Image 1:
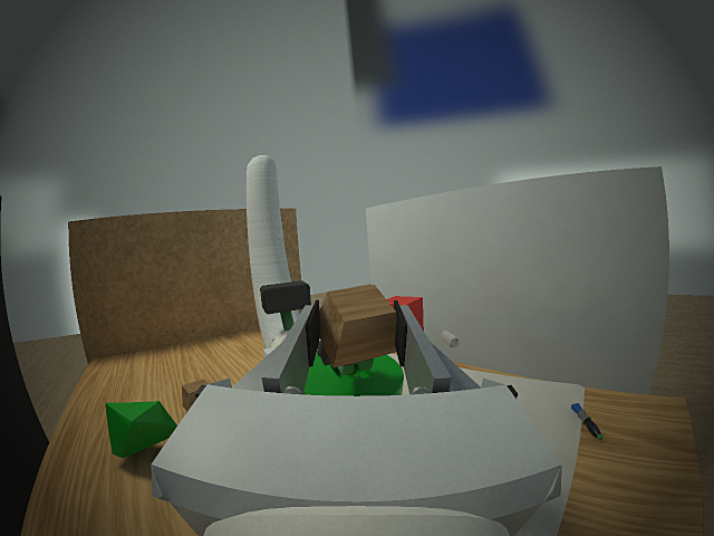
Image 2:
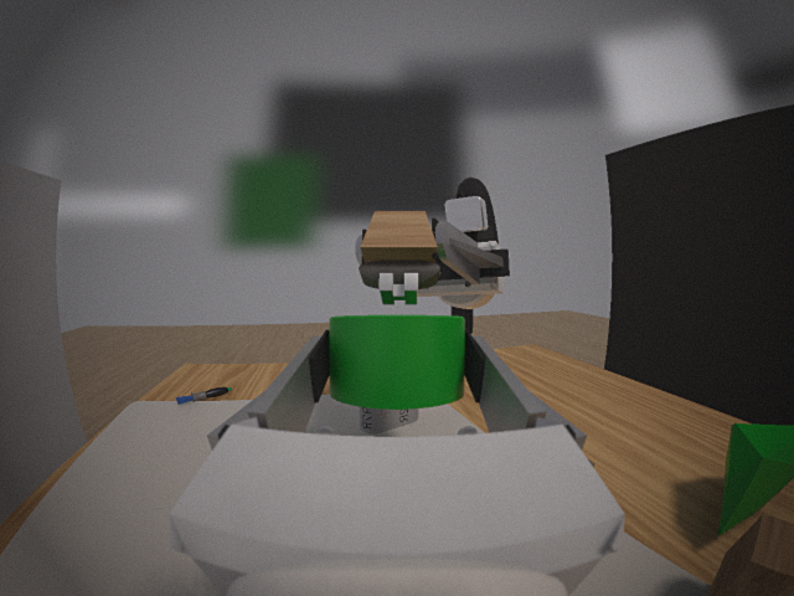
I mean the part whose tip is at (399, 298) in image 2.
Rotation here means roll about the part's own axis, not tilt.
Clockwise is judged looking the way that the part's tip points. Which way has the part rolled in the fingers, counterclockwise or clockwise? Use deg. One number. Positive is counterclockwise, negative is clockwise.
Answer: 23
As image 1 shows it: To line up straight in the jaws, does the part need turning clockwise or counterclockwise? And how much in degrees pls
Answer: Clockwise, 23°
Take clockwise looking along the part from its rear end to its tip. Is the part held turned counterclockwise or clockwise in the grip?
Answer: Counterclockwise
